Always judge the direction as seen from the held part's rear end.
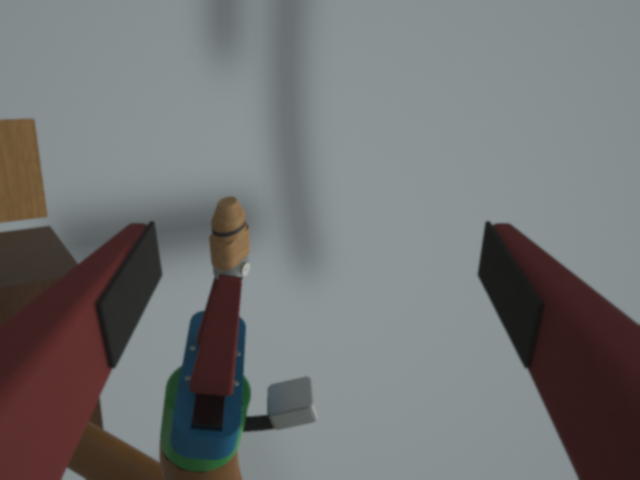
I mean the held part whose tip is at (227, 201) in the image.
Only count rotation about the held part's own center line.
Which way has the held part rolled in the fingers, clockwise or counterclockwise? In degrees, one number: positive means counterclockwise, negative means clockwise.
31
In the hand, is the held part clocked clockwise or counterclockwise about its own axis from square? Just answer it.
Counterclockwise
